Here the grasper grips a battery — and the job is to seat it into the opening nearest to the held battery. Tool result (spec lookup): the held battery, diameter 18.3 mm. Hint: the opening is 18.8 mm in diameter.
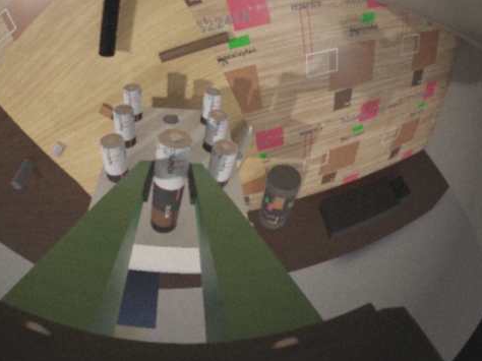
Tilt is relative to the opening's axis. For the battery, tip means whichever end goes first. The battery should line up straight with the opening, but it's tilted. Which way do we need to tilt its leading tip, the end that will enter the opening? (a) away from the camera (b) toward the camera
a

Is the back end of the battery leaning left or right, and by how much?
Right, 4°
